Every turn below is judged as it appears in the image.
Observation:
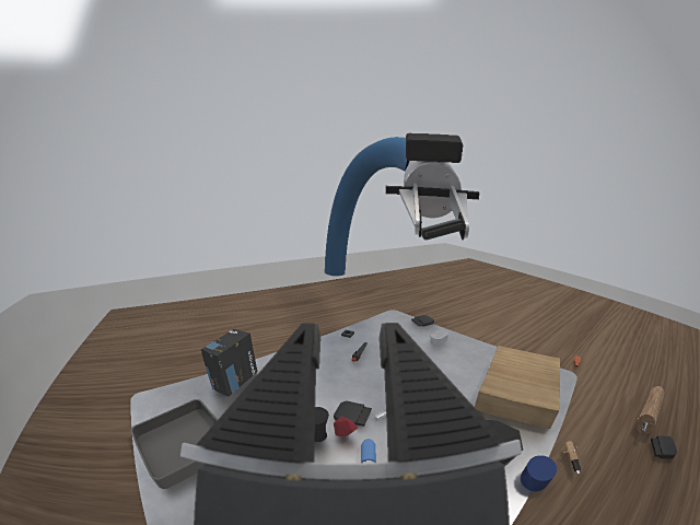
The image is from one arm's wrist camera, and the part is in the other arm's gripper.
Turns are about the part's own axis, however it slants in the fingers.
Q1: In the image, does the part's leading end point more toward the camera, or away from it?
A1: Toward

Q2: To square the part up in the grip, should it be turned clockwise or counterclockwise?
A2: Clockwise

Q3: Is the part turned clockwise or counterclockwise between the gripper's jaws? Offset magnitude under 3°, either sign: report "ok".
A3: Counterclockwise
